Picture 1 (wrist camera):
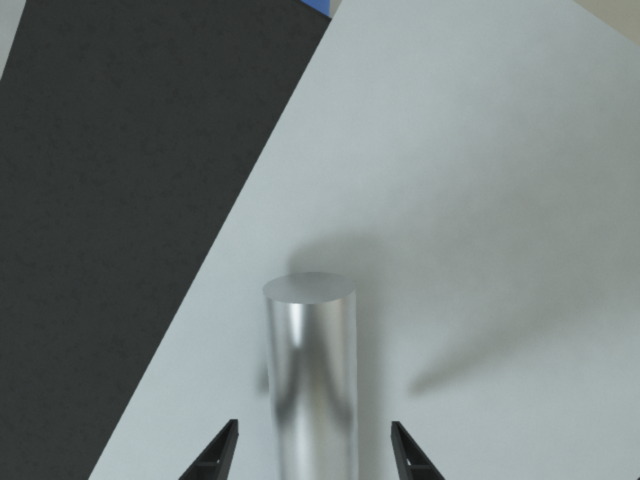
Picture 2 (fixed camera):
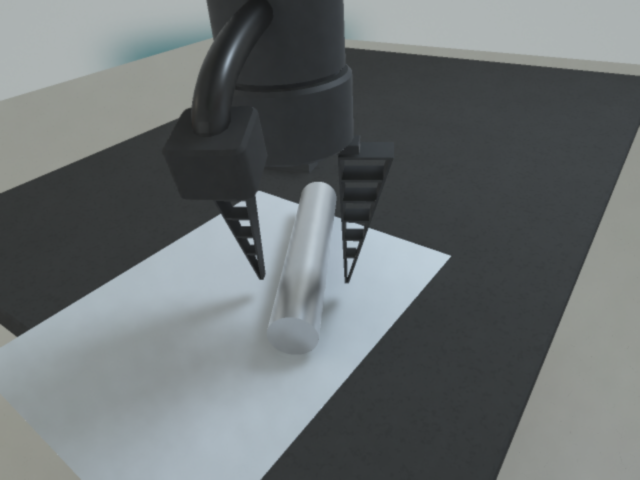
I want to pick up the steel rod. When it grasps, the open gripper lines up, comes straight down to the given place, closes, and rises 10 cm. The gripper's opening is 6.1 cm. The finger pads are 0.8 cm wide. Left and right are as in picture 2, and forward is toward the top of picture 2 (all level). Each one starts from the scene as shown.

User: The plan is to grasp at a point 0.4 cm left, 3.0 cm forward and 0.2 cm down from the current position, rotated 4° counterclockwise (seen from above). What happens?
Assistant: It's held firmly, and lifts cleanly.

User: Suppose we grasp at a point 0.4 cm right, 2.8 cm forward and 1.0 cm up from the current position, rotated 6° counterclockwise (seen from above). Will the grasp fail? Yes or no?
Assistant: Yes

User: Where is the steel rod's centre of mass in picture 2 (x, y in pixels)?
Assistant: (308, 253)

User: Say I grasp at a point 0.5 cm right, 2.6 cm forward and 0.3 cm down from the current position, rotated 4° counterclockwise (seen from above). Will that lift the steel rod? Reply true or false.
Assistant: true

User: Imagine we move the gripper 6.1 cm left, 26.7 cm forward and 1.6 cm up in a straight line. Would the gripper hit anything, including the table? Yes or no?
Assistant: Yes

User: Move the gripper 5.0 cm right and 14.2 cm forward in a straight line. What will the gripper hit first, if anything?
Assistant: The steel rod
